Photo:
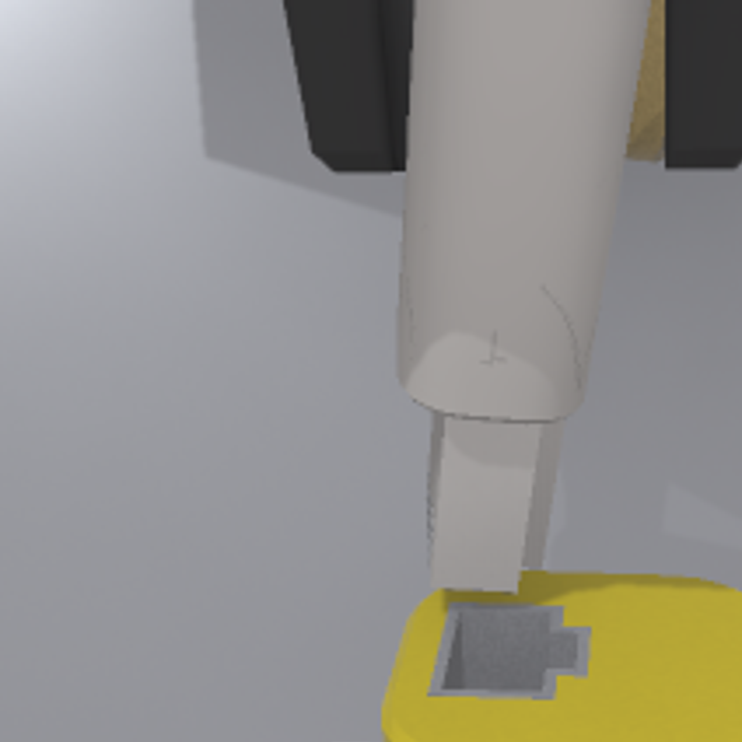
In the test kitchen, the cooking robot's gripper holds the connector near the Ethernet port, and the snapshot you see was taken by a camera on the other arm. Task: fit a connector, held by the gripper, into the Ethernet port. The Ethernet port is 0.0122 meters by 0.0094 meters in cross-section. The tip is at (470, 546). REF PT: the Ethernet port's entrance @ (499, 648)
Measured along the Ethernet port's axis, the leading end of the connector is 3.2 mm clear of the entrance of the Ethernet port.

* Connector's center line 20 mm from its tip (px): (496, 305)
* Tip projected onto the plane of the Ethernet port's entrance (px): (471, 583)
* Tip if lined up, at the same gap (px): (498, 609)
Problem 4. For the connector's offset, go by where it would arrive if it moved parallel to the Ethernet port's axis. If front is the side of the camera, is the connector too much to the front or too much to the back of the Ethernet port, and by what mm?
Too much to the back, 10.6 mm.
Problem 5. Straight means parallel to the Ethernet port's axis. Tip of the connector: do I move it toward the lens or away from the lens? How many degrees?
Toward the lens, 10°
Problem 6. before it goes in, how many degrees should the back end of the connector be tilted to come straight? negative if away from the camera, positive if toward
-10°
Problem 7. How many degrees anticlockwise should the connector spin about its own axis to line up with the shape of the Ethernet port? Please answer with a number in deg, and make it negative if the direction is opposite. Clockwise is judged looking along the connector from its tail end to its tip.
-9
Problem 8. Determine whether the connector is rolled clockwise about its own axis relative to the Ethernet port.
No
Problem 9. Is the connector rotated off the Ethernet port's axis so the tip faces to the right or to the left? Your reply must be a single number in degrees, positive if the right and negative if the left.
-7
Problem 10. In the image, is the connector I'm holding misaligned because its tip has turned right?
No
